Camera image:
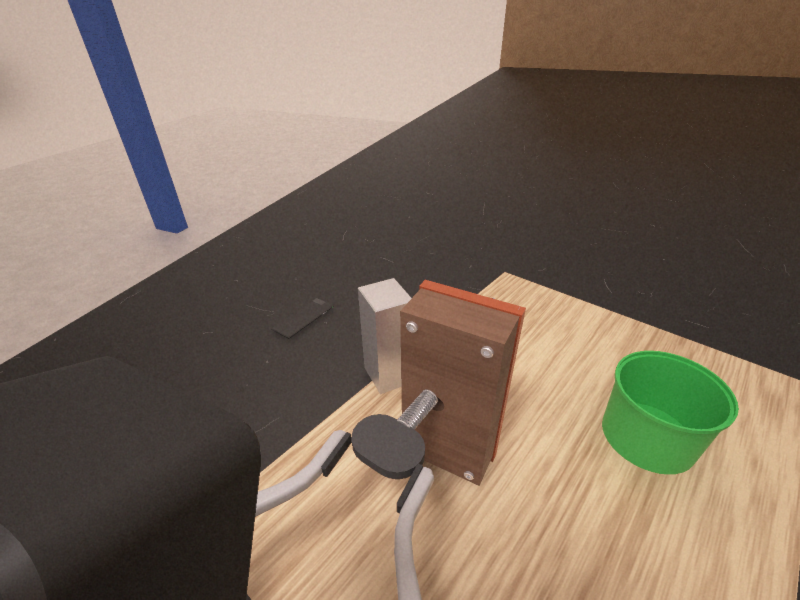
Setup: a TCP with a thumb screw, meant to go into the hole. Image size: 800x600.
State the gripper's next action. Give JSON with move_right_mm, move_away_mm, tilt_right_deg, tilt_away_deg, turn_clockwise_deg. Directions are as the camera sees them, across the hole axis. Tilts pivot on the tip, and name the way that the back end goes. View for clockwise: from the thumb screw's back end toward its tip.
{"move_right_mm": 3.1, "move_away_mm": 2.9, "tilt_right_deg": 7, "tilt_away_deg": -2, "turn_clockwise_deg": 0}
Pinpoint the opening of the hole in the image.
(434, 403)
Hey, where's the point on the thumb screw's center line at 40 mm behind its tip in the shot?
(371, 463)
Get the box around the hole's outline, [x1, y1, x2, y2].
[425, 395, 444, 411]
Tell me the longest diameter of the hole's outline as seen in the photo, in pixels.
21 px
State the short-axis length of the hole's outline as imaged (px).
13 px
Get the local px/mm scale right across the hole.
2.4
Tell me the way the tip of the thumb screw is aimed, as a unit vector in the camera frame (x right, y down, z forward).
[0.59, -0.49, 0.64]
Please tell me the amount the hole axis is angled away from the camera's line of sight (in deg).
52.6°
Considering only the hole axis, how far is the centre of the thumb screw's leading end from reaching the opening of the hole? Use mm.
1 mm
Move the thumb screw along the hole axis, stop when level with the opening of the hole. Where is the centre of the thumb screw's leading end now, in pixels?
(430, 395)
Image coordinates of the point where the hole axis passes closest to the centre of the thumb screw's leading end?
(434, 404)
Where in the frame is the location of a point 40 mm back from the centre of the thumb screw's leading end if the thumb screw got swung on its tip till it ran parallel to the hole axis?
(382, 470)
